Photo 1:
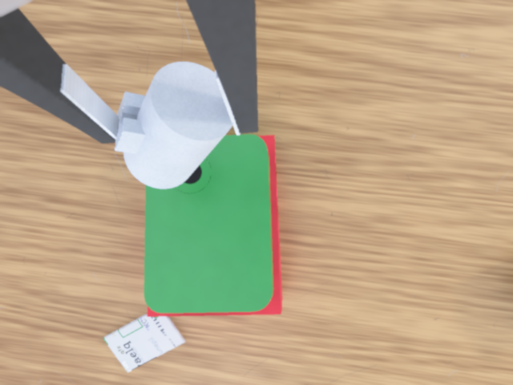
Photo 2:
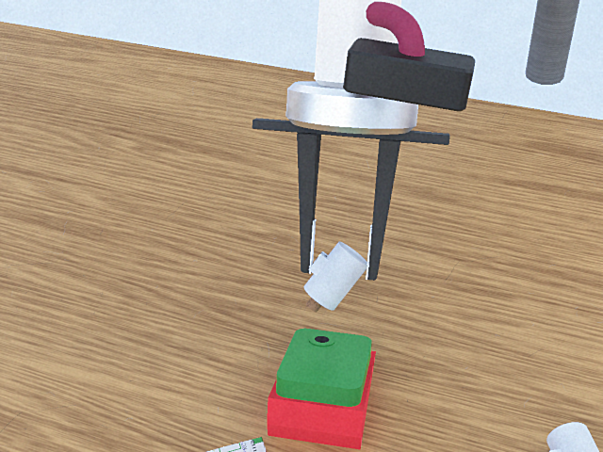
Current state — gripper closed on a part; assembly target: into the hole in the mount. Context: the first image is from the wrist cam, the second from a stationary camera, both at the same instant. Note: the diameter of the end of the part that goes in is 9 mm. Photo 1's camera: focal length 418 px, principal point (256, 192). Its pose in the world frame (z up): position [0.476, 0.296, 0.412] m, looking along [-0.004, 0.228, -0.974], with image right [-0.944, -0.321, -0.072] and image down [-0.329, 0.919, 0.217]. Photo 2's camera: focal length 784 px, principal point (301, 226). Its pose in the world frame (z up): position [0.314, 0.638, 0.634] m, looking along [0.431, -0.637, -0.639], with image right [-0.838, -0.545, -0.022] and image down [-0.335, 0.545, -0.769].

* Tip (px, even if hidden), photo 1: (154, 165)
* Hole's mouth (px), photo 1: (190, 172)
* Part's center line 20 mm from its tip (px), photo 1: (169, 141)
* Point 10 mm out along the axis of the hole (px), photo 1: (184, 167)
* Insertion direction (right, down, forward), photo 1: [0.09, 0.16, 0.98]
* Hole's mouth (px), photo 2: (321, 339)
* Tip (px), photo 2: (311, 307)
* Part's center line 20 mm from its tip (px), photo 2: (329, 284)
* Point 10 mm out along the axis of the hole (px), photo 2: (322, 325)
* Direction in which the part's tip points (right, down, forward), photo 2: [-0.60, 0.78, 0.17]
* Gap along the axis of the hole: 22.7 mm
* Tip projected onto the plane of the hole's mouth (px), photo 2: (309, 338)
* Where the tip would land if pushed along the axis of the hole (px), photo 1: (171, 176)

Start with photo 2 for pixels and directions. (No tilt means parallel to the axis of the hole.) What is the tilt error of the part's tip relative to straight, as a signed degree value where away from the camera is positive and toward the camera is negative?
-7.8°

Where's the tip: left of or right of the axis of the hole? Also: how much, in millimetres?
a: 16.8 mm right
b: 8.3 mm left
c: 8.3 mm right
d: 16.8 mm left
b

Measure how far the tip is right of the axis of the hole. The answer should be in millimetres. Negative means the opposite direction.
-8.3

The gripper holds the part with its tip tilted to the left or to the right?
The tip is tilted to the left.

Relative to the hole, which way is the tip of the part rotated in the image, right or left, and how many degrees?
Left, 33.6 degrees

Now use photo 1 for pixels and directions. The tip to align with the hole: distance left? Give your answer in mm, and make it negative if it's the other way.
-8.1

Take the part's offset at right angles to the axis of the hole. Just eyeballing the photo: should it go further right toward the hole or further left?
It should go further right.
